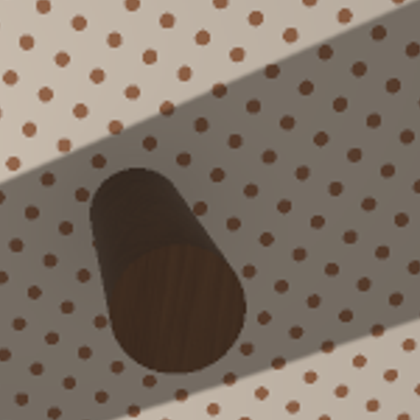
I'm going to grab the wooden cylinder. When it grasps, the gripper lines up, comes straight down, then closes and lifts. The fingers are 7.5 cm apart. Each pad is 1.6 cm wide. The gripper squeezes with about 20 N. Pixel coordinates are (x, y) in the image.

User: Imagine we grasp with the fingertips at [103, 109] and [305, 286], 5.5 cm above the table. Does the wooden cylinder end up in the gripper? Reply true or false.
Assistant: false
